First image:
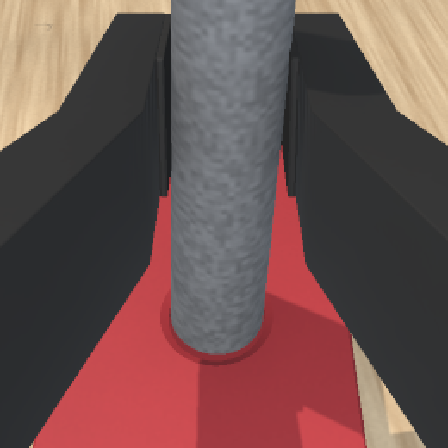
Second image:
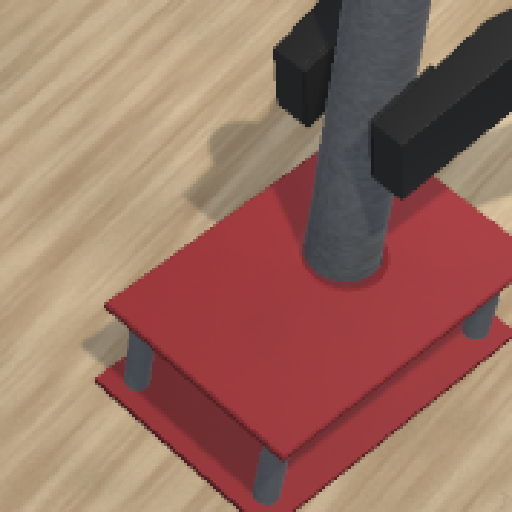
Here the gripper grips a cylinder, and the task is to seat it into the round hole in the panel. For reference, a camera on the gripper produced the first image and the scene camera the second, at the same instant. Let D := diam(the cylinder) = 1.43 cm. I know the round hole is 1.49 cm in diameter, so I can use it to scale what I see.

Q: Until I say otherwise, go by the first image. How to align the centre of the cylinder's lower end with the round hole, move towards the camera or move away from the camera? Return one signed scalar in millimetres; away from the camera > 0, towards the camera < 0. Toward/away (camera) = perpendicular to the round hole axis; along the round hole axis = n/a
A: 0.0

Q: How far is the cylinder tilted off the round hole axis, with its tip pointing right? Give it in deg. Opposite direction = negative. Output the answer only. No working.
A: -2

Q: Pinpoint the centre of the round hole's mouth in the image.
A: x=216, y=313

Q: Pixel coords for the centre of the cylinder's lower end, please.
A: x=216, y=311

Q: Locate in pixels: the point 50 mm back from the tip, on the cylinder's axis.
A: x=230, y=48

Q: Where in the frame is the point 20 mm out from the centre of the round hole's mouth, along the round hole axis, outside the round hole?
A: x=215, y=223

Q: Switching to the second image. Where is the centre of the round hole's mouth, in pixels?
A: x=342, y=254

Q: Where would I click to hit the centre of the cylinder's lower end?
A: x=342, y=252

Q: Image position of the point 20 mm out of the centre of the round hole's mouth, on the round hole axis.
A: x=358, y=183

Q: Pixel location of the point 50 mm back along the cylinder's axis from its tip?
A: x=376, y=59

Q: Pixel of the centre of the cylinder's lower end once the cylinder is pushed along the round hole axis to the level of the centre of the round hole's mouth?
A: x=342, y=254

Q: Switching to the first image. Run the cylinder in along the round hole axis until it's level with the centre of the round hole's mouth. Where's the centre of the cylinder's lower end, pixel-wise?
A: x=216, y=313
